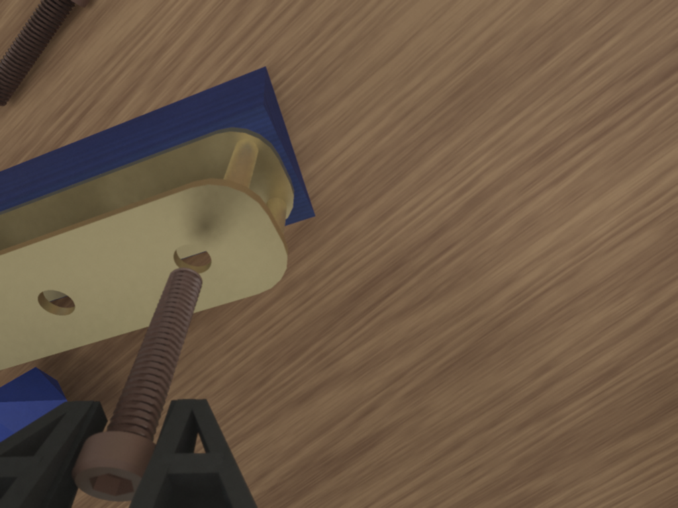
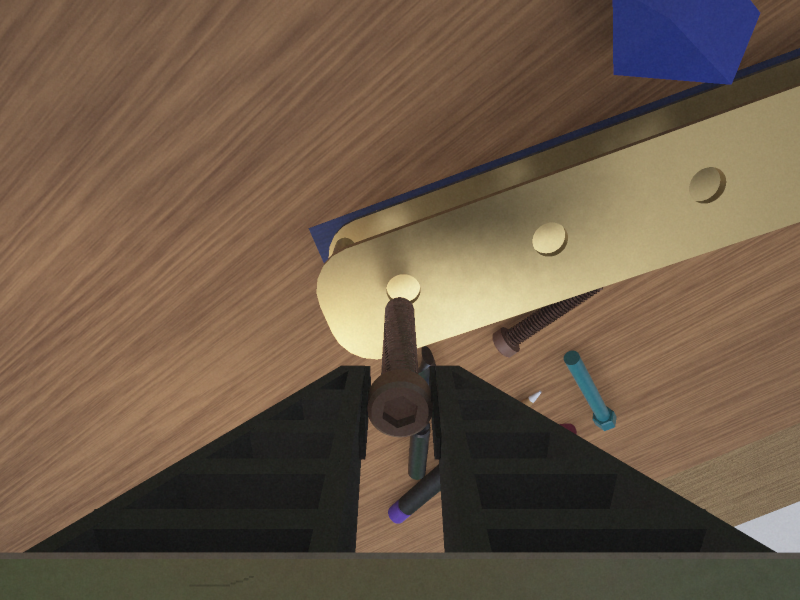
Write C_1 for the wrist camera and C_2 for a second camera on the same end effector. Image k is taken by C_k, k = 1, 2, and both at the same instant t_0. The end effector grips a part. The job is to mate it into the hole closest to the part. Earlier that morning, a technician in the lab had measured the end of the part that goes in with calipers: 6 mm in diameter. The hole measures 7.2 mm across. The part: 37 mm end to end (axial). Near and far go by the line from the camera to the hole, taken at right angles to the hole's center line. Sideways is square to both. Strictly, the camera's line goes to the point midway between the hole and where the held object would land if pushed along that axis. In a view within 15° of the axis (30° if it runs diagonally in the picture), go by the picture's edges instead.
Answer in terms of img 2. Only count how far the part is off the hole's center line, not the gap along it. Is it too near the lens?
No
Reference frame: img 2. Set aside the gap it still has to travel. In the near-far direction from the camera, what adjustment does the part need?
Move it nearer the camera.
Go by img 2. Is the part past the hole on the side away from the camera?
Yes
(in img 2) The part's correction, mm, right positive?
0.8 mm
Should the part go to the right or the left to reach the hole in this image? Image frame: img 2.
The right
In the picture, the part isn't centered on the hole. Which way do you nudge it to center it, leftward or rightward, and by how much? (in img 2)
Rightward, 0.8 mm
